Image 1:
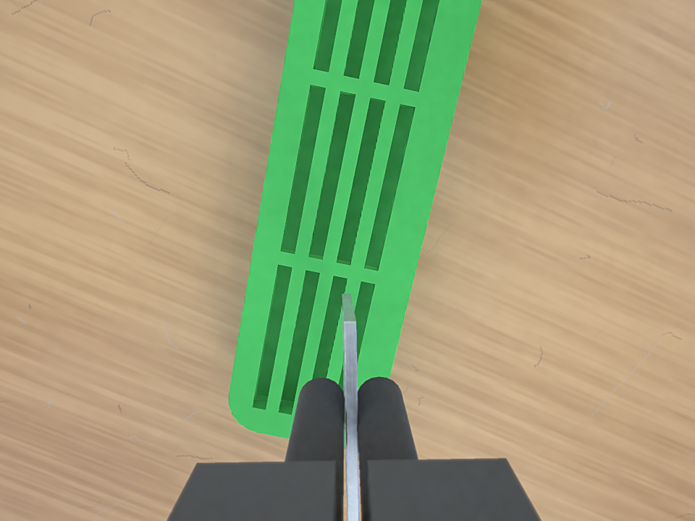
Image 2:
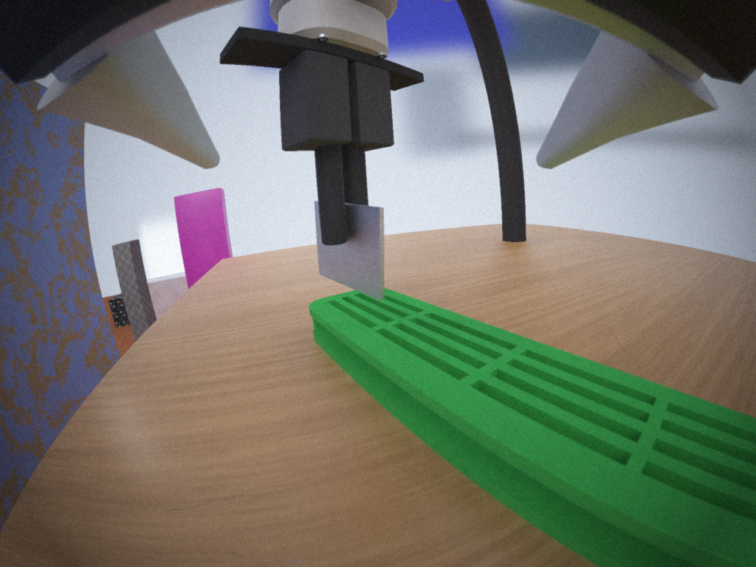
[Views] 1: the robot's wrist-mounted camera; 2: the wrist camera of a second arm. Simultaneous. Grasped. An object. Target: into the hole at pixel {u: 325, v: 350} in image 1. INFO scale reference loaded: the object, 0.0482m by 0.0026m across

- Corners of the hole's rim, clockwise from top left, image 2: (340, 298), (347, 296), (394, 319), (386, 322)
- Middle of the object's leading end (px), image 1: (347, 373)
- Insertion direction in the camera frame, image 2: [0.09, 0.96, 0.26]
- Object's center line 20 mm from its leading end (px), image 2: (346, 246)
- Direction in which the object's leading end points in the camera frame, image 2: [0.01, 0.93, 0.38]
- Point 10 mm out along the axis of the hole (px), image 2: (362, 289)
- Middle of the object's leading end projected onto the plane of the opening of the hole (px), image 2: (351, 311)
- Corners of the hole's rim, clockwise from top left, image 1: (333, 275), (347, 278), (317, 419), (304, 417)
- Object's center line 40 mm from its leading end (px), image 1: (351, 431)
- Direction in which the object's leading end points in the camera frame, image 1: [-0.02, -0.08, 1.00]
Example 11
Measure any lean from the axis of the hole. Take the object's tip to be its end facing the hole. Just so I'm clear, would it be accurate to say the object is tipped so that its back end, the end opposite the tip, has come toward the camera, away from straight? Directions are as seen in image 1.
Yes
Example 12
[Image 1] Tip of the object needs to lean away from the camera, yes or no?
No
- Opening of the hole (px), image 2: (364, 307)
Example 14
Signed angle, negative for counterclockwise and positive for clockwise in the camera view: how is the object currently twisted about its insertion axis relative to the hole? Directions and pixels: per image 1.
-13°
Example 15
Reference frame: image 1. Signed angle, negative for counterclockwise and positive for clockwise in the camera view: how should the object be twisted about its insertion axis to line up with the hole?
13°
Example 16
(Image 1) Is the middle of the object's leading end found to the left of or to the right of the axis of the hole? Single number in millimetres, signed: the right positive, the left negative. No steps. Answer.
7.5
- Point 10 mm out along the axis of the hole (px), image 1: (323, 363)
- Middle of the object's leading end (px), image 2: (348, 285)
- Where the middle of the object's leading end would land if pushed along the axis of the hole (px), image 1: (348, 354)
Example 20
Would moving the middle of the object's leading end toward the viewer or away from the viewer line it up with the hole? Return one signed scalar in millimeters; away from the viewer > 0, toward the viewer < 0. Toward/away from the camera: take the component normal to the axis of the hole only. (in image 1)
-1.0
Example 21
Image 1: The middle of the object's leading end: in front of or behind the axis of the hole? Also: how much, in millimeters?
Behind, 1.0 mm
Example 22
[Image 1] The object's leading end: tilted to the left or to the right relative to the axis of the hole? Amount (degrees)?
Left, 1°
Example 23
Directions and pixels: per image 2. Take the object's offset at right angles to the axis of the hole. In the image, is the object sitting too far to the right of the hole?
No
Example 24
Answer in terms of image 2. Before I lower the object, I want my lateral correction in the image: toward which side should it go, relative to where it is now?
The right.
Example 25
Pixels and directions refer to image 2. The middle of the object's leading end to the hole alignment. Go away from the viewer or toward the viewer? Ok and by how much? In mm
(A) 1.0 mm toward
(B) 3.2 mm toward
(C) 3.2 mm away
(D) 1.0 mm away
C
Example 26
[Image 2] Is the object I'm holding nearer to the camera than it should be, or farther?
It's nearer than it should be.
